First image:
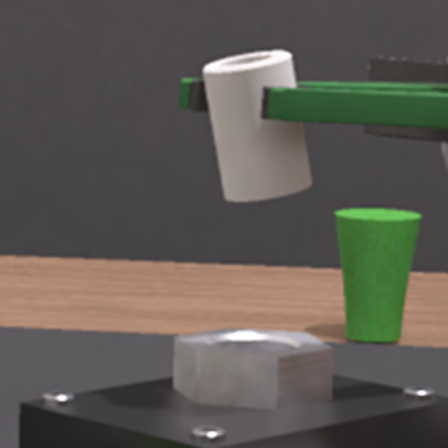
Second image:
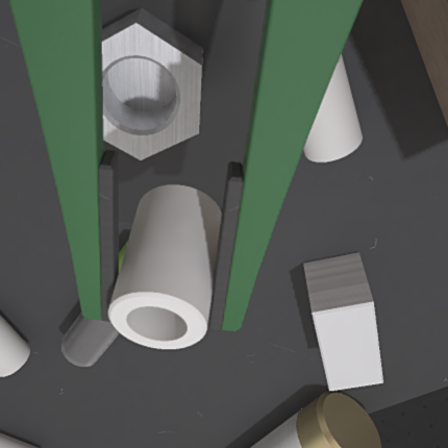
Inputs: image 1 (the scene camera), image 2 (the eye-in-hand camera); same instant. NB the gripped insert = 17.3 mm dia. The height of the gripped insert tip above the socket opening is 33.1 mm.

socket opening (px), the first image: [253, 341]
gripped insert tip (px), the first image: [268, 190]
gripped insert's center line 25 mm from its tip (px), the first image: [247, 65]
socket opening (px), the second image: [138, 97]
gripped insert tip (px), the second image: [180, 216]
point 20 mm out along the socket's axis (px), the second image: [127, 138]
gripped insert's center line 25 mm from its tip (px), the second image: [158, 319]
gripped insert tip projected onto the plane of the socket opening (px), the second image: [187, 138]
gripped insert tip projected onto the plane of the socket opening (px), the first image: [263, 355]

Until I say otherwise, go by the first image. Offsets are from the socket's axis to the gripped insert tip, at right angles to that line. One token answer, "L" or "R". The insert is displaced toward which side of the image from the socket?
R

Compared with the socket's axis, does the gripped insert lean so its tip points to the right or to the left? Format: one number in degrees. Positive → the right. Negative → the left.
11

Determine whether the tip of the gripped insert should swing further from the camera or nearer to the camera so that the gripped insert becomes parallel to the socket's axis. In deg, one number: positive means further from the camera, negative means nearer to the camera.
-4

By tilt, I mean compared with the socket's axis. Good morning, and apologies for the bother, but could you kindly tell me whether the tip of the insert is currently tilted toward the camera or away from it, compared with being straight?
Away

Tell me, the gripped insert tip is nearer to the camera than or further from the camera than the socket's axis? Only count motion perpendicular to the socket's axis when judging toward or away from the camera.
nearer

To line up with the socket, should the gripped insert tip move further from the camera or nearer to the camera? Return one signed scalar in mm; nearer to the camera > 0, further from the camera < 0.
-15.2
